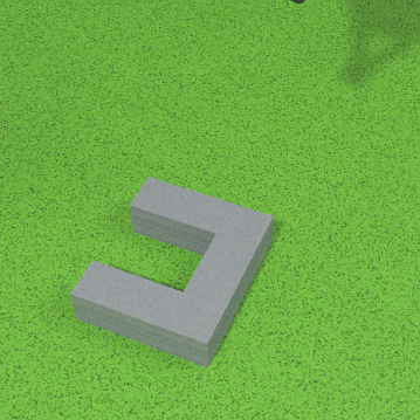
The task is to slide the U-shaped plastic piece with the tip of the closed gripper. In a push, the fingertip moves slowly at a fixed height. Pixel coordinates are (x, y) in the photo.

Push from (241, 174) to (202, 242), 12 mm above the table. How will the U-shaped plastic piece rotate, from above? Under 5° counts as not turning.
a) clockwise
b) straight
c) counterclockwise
b
